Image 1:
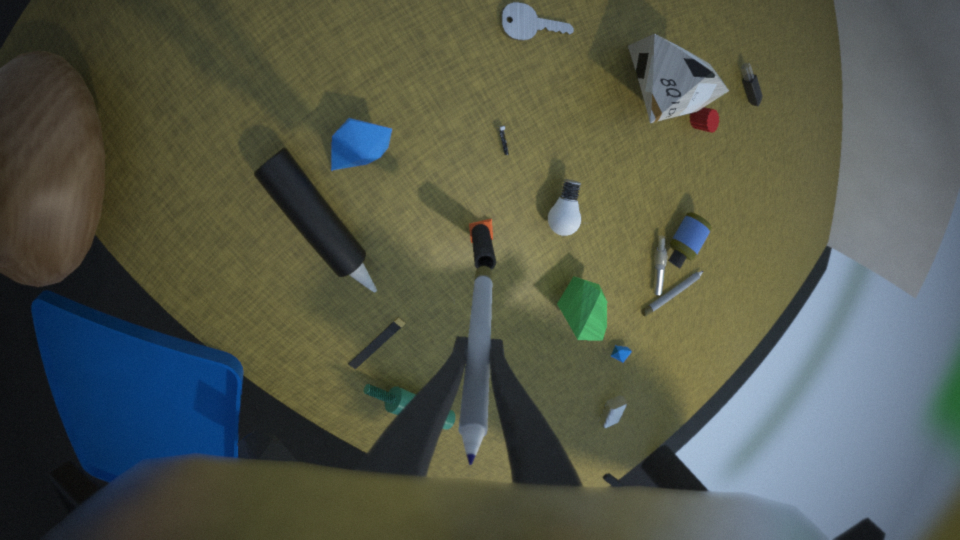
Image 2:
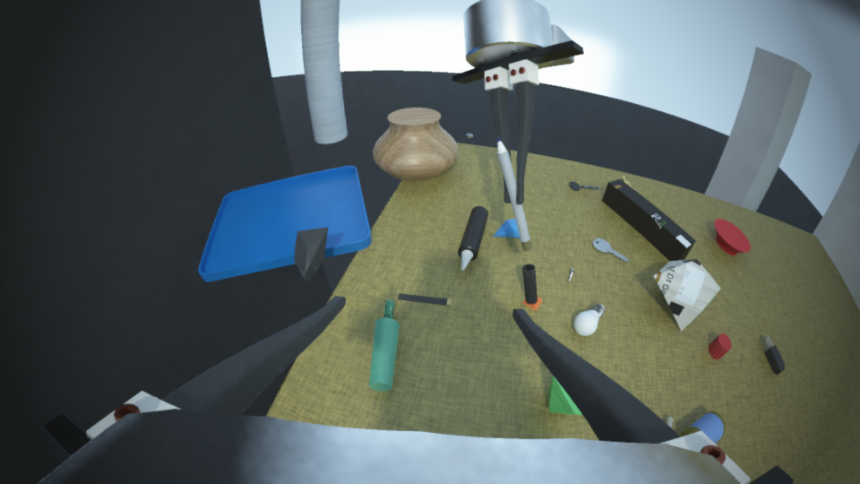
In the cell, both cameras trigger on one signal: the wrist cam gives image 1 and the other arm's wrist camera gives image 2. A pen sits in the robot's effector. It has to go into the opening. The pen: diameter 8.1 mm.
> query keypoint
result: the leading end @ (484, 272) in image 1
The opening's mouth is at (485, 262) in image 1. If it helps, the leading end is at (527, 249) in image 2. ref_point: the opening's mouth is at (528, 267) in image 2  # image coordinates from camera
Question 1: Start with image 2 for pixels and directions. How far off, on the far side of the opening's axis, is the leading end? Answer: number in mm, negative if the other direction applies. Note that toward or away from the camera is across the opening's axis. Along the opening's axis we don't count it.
4

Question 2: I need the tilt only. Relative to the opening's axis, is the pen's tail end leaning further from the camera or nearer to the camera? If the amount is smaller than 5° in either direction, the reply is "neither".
neither

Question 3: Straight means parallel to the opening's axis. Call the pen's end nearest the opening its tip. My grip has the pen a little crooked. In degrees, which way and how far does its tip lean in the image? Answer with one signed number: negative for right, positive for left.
-6°

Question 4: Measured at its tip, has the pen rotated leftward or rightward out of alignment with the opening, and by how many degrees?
Rightward, 6°

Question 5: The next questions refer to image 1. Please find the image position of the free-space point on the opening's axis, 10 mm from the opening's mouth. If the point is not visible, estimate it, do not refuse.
(486, 272)

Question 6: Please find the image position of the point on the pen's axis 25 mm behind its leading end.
(481, 304)

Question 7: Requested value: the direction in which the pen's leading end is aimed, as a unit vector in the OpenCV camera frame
[0.05, -0.51, 0.86]

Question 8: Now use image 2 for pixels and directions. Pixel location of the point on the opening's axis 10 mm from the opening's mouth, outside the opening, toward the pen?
(527, 258)

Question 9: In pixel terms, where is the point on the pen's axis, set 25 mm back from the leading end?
(521, 223)

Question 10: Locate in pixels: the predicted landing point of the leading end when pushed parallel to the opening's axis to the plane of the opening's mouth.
(529, 264)

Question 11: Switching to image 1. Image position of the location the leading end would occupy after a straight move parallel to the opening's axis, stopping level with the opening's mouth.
(481, 256)

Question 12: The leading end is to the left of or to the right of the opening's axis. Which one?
left

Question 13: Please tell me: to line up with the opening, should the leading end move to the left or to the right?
right
